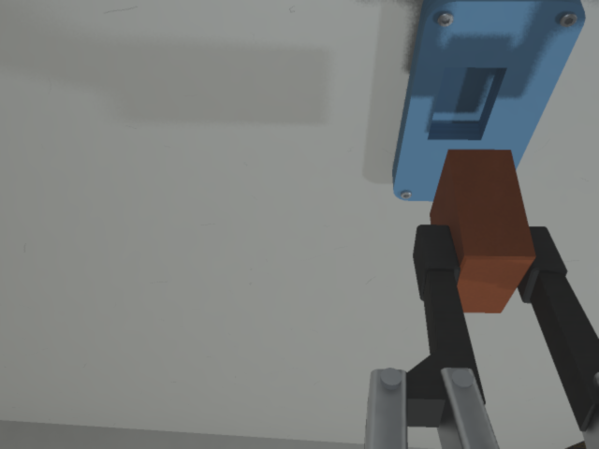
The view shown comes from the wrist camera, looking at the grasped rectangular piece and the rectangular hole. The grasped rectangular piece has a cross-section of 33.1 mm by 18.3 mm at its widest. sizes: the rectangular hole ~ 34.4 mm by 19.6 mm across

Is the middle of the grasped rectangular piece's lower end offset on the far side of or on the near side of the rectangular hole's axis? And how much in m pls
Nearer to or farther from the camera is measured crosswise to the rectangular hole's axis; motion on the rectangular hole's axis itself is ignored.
far side, 0.002 m
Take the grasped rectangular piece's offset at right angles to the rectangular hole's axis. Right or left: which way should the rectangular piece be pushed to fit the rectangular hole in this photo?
It should be pushed to the right.
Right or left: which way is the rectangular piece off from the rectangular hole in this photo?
It's off to the left.
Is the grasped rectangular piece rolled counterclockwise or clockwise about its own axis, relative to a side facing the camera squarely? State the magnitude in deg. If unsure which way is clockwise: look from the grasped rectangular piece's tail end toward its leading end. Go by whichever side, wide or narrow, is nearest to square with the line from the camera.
clockwise, 18°
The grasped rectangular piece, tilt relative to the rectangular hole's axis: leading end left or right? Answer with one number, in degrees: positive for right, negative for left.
-1
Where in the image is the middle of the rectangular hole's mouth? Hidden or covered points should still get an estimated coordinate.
(464, 106)
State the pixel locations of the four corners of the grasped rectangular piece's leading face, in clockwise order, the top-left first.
(449, 149), (507, 149), (481, 211), (431, 211)
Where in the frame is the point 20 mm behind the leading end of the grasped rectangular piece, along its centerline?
(475, 235)
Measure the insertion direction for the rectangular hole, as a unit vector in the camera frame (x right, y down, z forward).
[0.03, -0.84, 0.54]
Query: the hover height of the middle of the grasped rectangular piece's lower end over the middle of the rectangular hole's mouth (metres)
0.030 m
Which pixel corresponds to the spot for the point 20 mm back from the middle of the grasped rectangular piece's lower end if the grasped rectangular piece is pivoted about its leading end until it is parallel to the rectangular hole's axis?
(475, 236)
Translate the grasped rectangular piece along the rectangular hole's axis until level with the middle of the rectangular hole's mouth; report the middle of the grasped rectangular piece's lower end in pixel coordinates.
(455, 112)
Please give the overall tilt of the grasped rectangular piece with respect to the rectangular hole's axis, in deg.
1°
